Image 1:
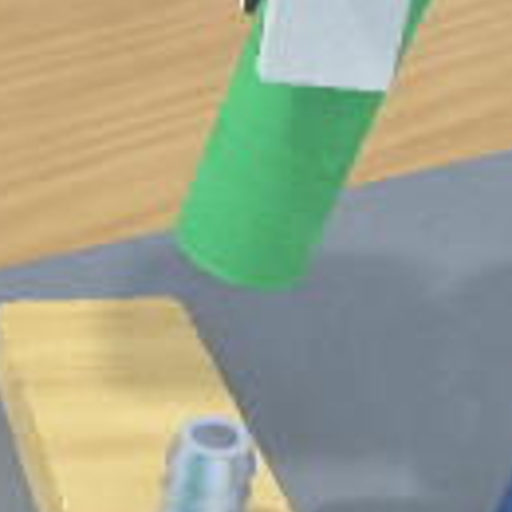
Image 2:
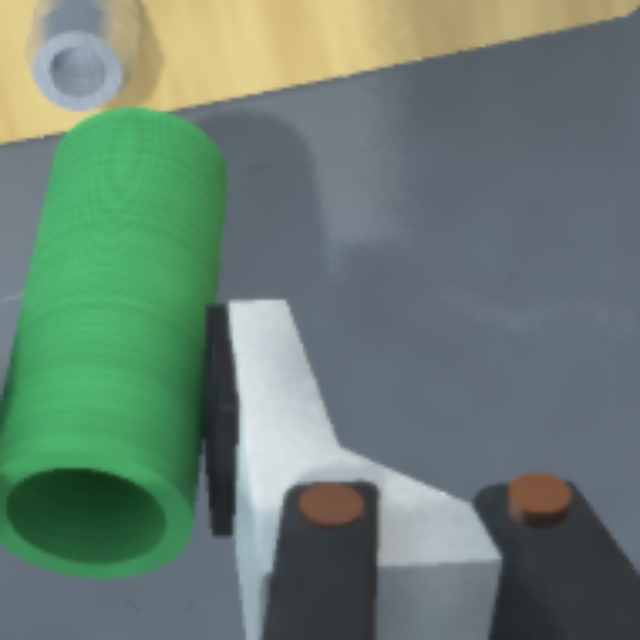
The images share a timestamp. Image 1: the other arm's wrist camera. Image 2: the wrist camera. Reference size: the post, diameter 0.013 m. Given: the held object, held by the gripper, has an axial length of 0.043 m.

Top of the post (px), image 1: (215, 435)
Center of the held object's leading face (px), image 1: (237, 250)
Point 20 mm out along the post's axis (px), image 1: (239, 306)
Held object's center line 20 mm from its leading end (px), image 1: (296, 110)
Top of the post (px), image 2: (77, 71)
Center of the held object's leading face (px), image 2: (140, 174)
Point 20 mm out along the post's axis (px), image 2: (61, 159)
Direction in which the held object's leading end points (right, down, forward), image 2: [0.12, -0.56, 0.82]
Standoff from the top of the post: 23.3 mm
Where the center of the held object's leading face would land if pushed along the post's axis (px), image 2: (151, 70)
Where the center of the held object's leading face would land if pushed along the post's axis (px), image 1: (209, 401)
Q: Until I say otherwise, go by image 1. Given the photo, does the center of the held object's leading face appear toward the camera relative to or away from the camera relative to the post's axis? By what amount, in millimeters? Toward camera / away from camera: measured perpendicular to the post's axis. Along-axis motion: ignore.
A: Away, 8.2 mm
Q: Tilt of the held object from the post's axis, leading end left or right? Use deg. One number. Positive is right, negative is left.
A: -12
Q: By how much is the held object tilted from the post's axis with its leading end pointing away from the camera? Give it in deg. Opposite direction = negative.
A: 1
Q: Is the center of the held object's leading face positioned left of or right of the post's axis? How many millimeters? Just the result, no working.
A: Left, 1.6 mm
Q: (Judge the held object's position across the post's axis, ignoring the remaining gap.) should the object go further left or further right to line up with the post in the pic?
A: further right
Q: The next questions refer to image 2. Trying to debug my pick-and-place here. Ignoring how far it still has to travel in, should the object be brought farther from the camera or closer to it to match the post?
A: Farther
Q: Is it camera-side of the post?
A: Yes.
